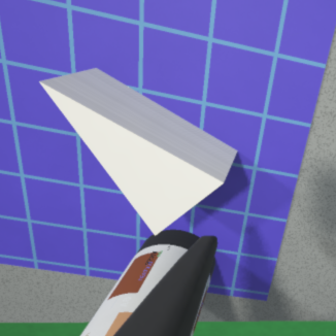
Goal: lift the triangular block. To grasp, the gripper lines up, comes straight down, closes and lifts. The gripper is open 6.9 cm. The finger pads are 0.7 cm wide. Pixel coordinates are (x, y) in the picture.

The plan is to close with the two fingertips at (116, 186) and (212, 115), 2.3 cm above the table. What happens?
It's held firmly, and lifts cleanly.
